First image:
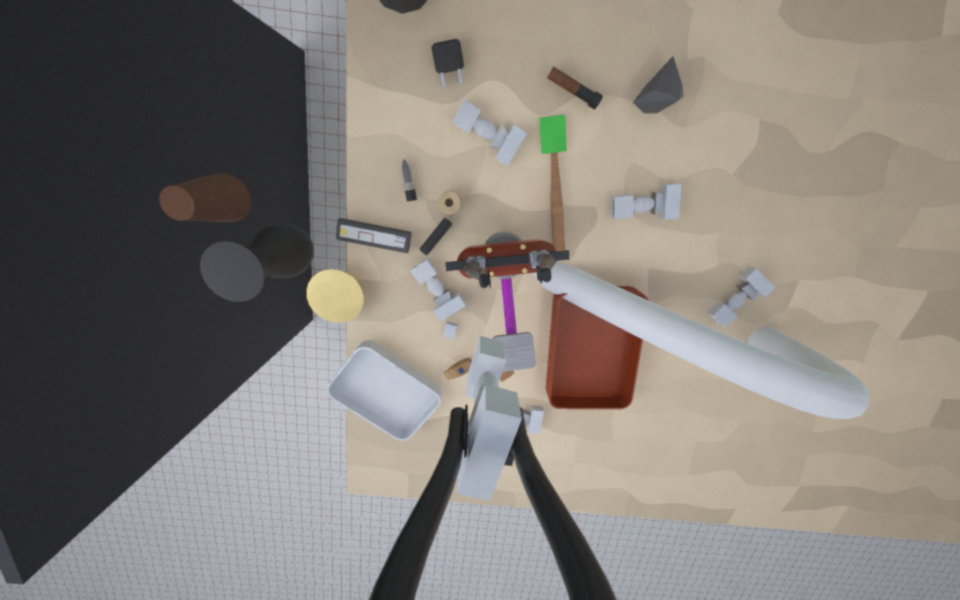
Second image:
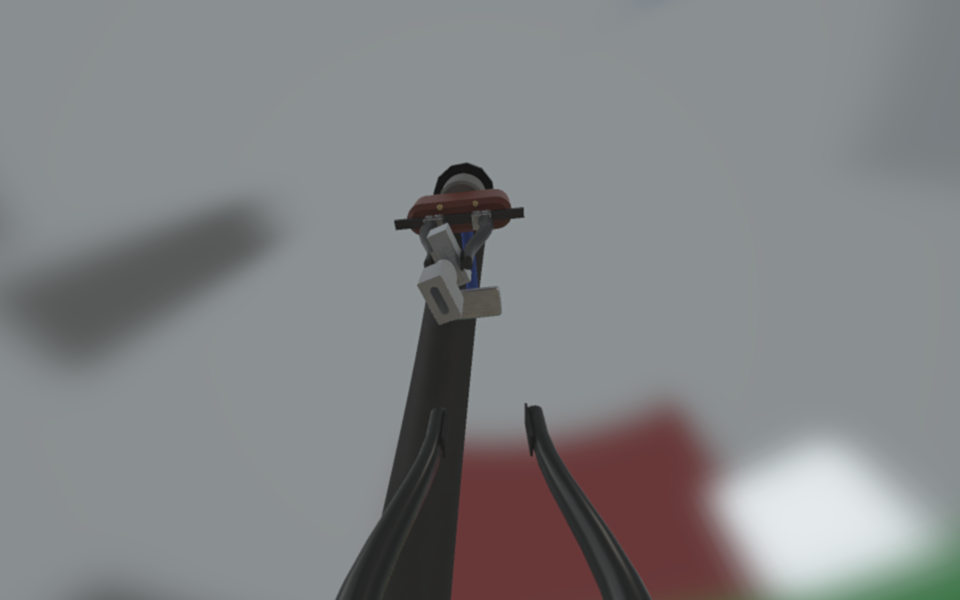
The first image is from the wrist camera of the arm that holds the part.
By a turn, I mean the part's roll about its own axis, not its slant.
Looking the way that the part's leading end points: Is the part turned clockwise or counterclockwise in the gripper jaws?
Clockwise
